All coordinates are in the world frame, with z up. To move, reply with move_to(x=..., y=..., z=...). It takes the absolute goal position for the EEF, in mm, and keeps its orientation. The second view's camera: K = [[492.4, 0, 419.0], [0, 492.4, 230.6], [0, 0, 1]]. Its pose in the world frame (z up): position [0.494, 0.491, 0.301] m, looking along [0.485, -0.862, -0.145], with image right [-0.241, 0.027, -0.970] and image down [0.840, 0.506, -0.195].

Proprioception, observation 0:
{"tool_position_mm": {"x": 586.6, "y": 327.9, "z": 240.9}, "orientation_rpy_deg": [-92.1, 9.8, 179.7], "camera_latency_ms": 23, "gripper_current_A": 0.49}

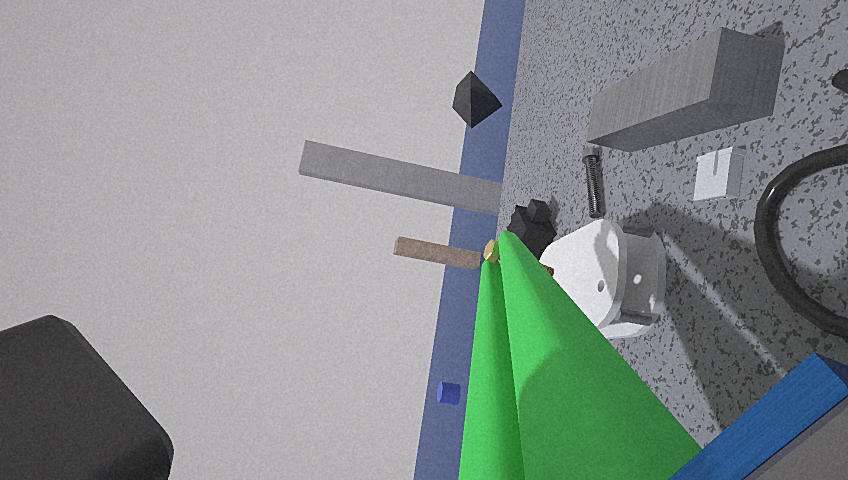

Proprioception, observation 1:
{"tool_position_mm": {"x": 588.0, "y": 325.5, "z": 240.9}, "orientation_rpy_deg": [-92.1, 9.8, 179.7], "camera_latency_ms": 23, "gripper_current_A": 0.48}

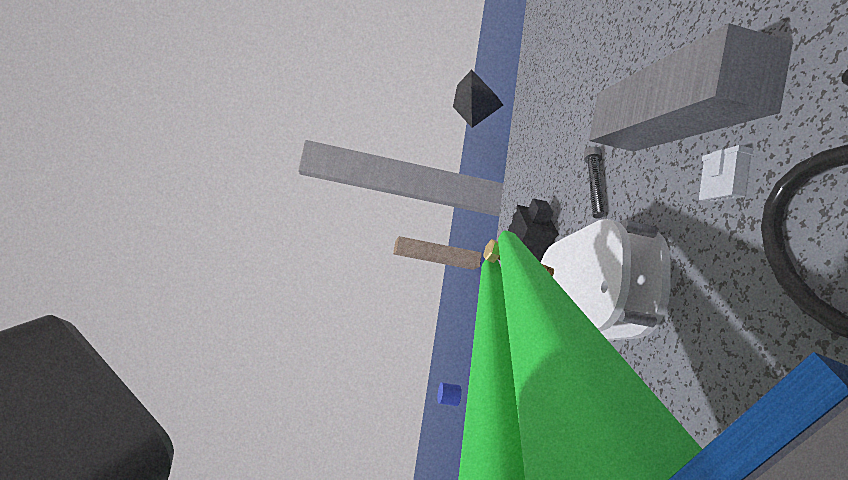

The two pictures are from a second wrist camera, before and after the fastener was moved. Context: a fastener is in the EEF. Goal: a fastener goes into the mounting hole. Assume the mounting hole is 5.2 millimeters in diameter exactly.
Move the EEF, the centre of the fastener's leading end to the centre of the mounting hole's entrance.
move_to(x=588.7, y=326.3, z=217.4)
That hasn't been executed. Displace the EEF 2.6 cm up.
move_to(x=588.0, y=325.5, z=266.9)
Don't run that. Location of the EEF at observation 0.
{"x": 586.6, "y": 327.9, "z": 240.9}
